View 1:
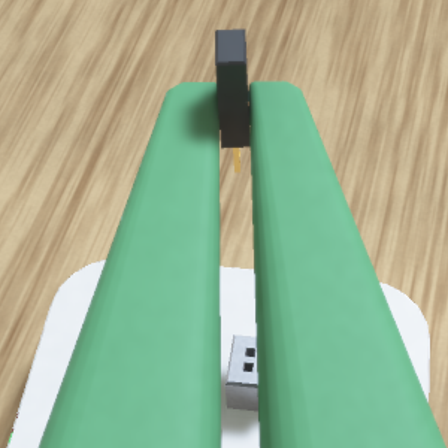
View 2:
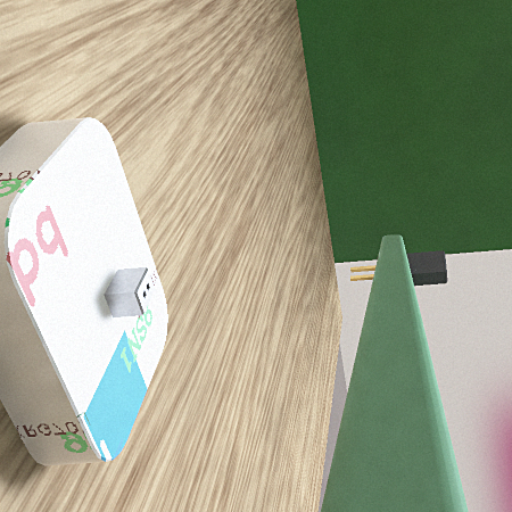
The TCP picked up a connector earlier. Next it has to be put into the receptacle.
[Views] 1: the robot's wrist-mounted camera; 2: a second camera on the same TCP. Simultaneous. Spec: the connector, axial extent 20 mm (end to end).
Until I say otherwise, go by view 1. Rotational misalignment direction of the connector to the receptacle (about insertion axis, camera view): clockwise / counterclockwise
counterclockwise

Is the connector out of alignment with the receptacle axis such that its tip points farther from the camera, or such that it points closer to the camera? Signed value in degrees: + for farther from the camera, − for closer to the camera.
0.0

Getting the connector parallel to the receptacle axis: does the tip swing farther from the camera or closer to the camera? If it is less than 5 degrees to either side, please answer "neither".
neither
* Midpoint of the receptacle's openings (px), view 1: [249, 359]
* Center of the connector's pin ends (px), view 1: [237, 162]
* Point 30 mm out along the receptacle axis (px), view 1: [241, 230]
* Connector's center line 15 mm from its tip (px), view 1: [232, 76]
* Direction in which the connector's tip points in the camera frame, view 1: [0.04, 0.76, 0.64]
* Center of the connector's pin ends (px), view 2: [350, 274]
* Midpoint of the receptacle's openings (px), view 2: [146, 290]
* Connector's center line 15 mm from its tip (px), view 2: [422, 268]
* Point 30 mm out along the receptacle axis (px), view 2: [287, 279]
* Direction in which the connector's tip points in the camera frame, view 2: [-1.00, 0.08, 0.04]
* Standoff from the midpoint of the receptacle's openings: 43.3 mm
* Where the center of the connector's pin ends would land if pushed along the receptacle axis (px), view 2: [146, 290]
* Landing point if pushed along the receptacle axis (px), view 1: [248, 359]
